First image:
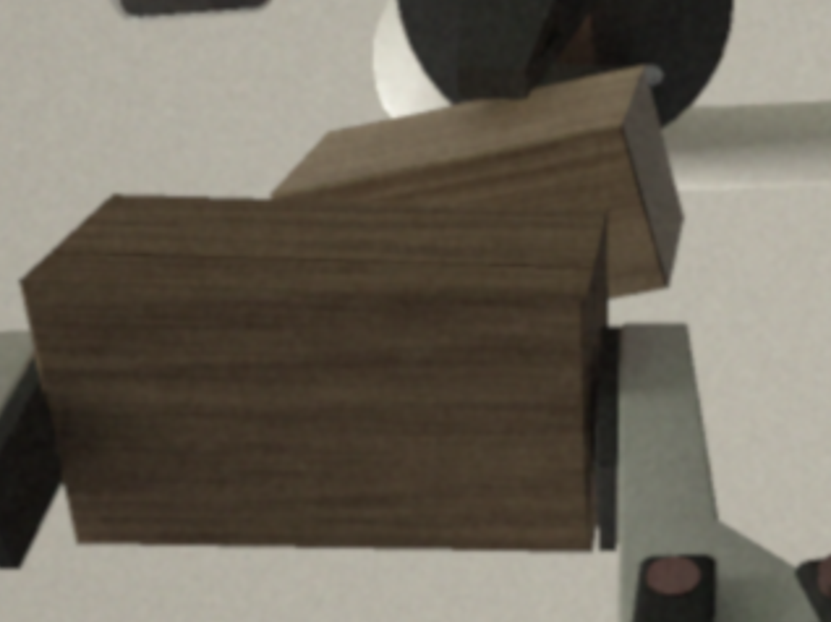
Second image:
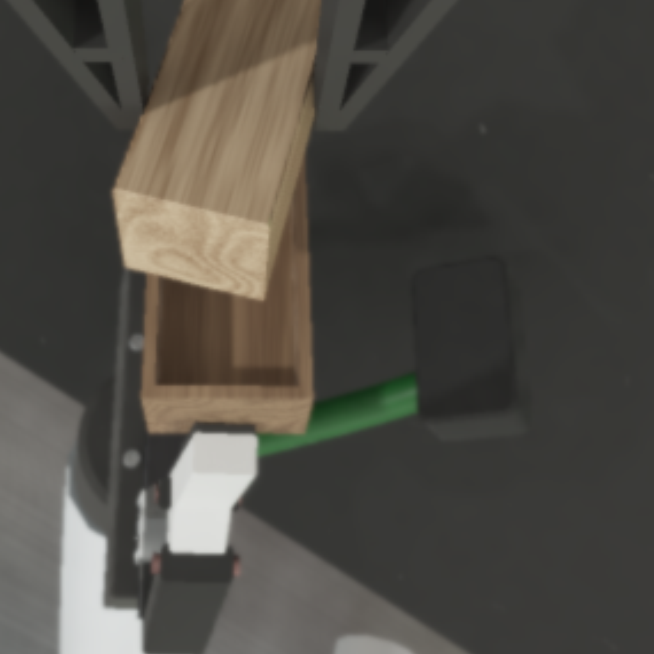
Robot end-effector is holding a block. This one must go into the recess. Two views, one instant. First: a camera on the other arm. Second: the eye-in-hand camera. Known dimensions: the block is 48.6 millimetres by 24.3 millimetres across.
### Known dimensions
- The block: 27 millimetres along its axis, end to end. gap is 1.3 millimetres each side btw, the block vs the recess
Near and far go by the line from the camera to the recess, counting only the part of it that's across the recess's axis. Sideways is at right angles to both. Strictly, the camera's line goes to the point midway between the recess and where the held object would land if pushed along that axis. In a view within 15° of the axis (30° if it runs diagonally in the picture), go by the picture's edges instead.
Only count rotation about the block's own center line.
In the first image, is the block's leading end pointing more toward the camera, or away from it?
Toward

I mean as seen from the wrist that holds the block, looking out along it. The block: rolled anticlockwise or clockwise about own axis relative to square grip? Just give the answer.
Clockwise
